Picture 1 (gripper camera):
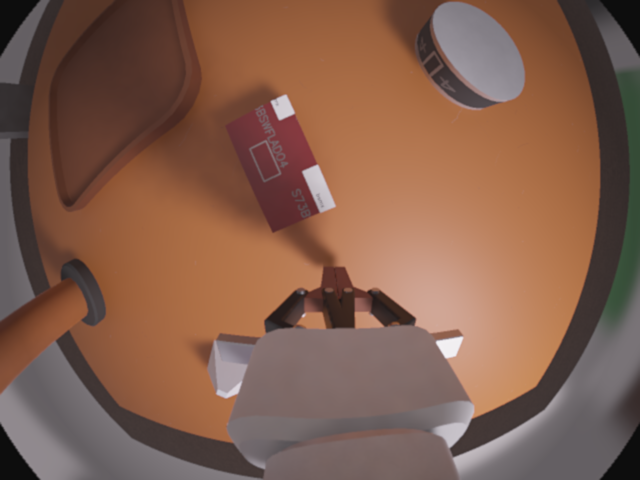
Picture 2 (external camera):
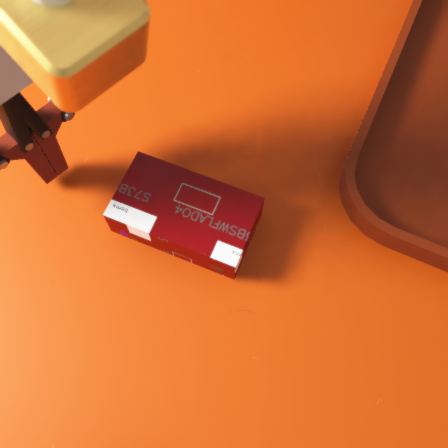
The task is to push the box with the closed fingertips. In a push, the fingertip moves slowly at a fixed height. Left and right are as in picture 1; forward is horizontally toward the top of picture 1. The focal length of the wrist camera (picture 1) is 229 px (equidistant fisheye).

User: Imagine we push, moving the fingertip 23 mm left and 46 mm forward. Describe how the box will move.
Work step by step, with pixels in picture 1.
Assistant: The push goes from [334, 272] to [300, 207].
In picture 1, it goes mostly up.
The center of mass is at [281, 163].
The push's line passes through the center of mass.
Pushing up, through the center of mass, slides it with almost no turn.
Answer: It slides along with almost no turn.

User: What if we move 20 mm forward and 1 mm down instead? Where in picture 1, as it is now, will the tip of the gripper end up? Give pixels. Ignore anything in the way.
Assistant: [334, 245]

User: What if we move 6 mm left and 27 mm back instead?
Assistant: [324, 304]

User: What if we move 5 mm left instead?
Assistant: [326, 272]
